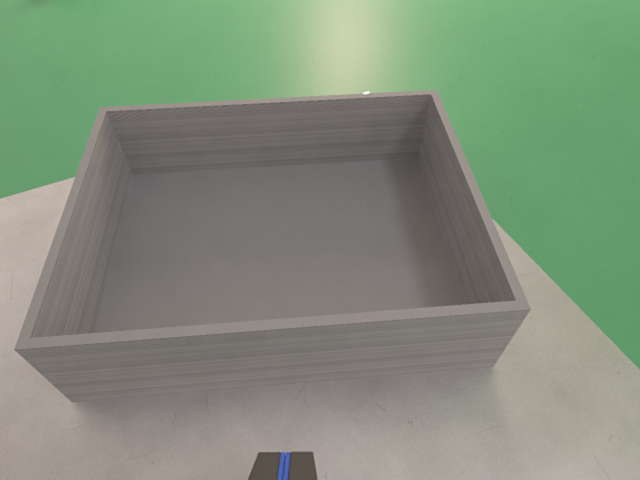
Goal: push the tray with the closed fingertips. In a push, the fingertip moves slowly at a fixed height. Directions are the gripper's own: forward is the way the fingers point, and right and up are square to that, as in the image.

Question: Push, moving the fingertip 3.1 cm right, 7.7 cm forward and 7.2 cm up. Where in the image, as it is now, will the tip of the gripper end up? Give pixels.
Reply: (366, 206)

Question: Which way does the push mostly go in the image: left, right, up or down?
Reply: up

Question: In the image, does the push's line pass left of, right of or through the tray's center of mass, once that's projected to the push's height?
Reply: Right of it

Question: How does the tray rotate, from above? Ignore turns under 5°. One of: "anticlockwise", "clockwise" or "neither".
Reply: anticlockwise

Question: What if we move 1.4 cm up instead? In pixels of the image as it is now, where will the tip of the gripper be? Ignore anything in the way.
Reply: (285, 423)

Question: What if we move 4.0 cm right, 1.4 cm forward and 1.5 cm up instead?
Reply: (412, 396)
